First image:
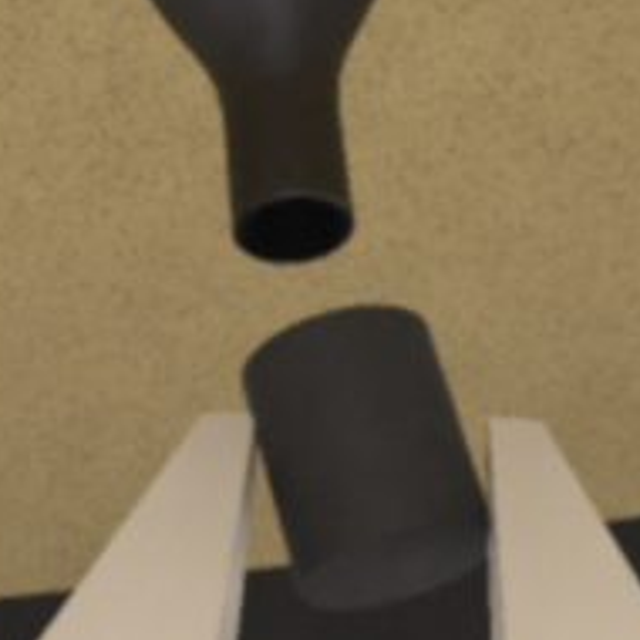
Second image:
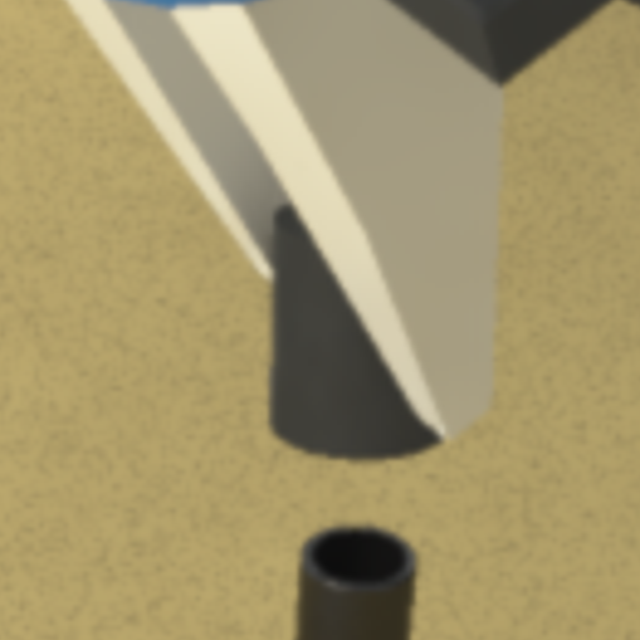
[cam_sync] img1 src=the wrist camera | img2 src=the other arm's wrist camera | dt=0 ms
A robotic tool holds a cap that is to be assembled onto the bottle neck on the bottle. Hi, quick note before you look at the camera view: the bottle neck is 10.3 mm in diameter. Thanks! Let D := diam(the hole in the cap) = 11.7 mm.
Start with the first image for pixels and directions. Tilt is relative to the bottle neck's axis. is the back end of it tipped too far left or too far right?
right
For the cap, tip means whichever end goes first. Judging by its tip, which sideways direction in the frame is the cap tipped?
Left
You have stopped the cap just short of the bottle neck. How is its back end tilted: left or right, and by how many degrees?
Right, 9°
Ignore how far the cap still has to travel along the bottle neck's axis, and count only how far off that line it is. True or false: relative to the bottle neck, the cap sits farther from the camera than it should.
True
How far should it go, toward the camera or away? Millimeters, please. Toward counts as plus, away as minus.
+1.0 mm
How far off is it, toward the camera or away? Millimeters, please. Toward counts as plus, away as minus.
-1.0 mm
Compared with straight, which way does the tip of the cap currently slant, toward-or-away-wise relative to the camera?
Toward the camera
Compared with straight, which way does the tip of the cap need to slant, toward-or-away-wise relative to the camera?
Away from the camera
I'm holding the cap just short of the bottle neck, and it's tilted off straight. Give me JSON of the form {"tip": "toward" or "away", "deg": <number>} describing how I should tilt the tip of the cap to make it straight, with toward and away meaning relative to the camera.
{"tip": "away", "deg": 5}
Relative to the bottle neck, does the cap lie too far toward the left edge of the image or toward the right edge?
It lies too far toward the right edge.
